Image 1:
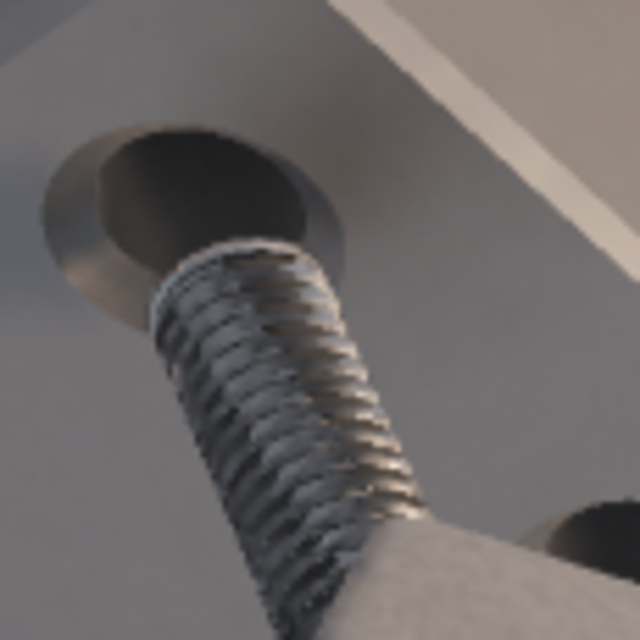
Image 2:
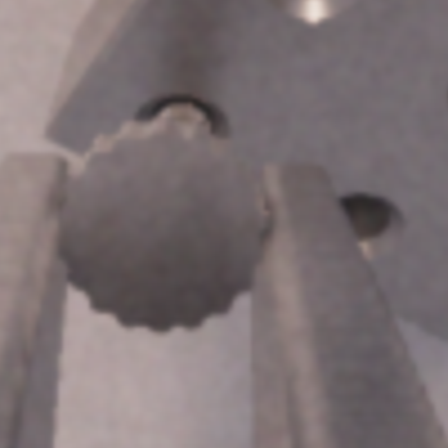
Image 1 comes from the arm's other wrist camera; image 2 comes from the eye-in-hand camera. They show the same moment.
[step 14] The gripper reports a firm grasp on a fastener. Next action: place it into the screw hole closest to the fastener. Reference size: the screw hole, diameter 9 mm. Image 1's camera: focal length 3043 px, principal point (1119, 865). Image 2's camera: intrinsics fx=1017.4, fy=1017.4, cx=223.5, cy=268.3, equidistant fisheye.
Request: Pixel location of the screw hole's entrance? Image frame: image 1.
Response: (195, 239)
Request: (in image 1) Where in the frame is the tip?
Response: (234, 295)
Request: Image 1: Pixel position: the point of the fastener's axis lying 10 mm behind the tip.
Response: (310, 473)
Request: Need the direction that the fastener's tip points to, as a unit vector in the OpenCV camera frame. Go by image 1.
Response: [-0.43, -0.83, 0.37]
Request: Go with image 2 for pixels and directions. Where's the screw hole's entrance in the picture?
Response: (181, 132)
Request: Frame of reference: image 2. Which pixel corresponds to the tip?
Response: (180, 133)
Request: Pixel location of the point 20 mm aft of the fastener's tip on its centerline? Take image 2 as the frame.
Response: (171, 177)
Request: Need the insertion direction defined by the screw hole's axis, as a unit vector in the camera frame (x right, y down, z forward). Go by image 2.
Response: [0.06, -0.72, 0.70]
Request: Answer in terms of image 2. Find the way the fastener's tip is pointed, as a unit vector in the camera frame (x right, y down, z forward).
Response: [0.01, -0.36, 0.93]
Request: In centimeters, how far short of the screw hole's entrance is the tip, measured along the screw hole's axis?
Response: 0.27 cm
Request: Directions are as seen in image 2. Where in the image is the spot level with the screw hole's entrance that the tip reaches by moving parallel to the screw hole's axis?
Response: (182, 120)
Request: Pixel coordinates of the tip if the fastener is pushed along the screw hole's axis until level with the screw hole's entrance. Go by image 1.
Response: (241, 254)
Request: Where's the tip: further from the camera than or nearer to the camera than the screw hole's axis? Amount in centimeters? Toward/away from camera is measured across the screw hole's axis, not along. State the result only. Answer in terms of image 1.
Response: 0.03 cm further
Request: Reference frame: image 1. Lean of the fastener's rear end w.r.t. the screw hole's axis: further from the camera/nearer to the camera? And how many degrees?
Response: 4° further
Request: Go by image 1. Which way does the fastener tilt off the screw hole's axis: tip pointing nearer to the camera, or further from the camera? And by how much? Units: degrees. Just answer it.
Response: 4° nearer
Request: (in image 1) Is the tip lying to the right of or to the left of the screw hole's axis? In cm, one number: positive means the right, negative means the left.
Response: +0.20
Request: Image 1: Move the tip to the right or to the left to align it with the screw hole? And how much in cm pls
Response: 0.20 cm left
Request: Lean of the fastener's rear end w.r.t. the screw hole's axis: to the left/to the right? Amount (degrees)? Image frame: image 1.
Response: 25° right
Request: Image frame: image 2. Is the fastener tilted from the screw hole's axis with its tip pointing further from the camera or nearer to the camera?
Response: further
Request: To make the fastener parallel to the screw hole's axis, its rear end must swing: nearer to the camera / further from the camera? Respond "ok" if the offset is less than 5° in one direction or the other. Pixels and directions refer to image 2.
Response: further
